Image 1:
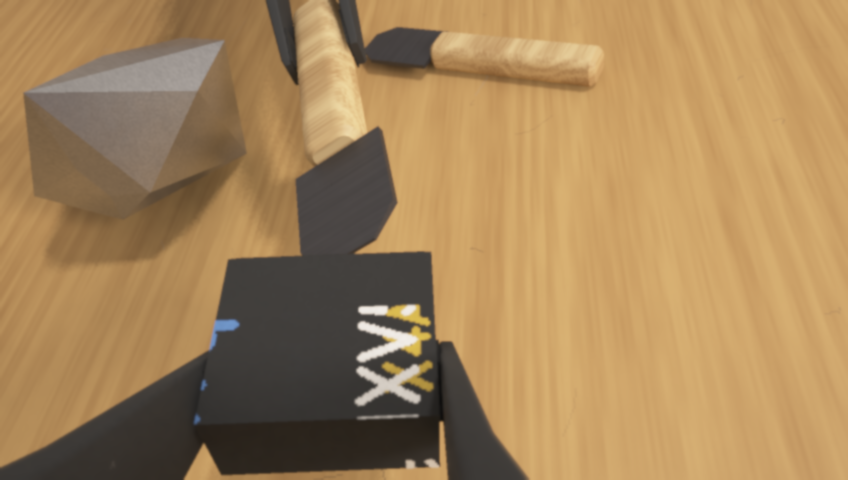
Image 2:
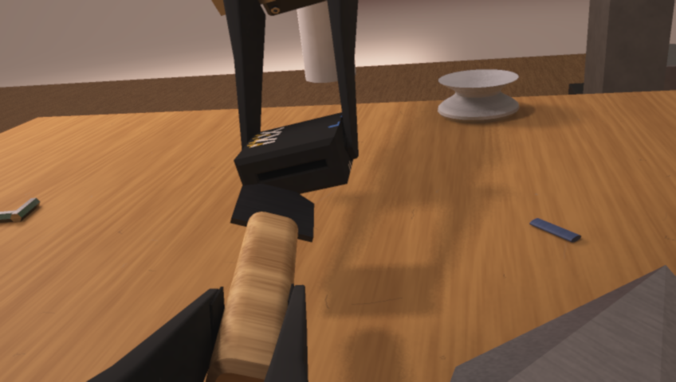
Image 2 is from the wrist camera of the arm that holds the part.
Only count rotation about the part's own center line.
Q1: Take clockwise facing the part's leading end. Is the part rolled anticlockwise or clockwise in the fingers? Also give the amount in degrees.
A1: 18° anticlockwise
